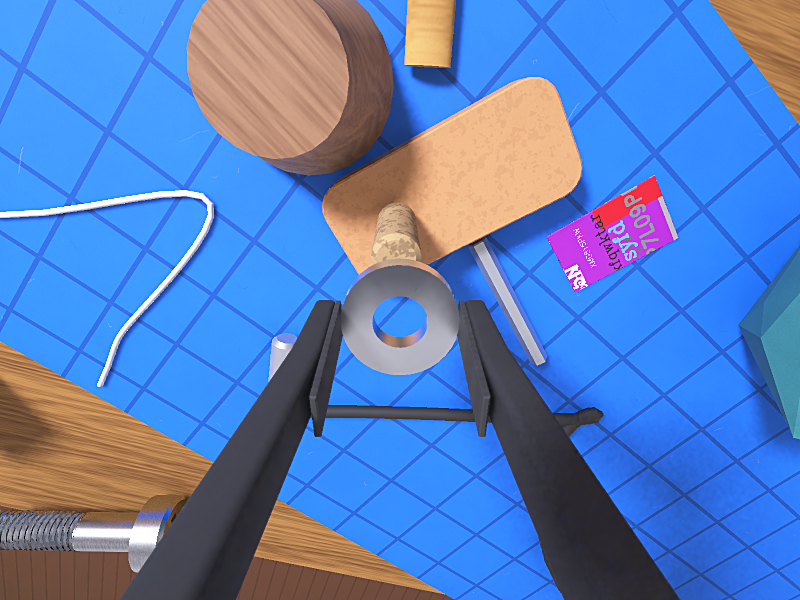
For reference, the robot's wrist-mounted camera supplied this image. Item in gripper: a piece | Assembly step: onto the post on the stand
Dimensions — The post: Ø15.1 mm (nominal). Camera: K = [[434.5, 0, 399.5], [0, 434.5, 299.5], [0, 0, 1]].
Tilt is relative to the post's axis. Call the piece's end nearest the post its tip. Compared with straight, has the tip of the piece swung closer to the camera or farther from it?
farther

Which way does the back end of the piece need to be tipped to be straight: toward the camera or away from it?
The back end needs to be tipped away from the camera.

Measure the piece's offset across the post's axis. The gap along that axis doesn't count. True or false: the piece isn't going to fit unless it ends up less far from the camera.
True

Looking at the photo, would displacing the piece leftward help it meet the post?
Yes

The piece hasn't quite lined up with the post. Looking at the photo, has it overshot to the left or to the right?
It has overshot to the right.

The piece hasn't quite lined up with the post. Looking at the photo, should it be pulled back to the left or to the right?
It should be pulled back to the left.
